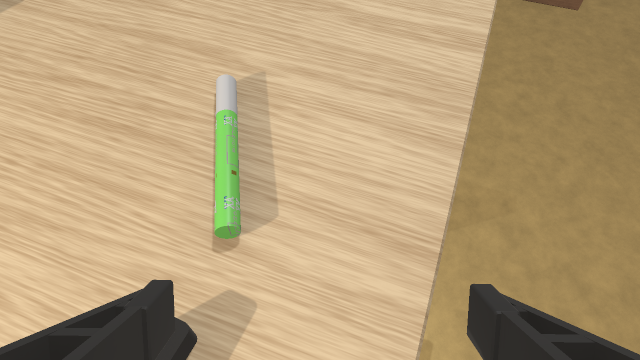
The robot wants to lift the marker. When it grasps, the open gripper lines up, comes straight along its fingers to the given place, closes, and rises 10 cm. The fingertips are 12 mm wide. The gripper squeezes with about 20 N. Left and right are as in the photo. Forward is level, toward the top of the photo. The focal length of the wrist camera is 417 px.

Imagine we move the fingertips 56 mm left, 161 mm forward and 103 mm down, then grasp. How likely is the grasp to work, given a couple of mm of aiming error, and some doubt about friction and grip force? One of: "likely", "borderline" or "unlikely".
borderline

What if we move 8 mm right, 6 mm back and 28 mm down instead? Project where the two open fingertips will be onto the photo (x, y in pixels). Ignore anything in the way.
(219, 355) and (471, 359)

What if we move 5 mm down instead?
(179, 312) and (462, 315)
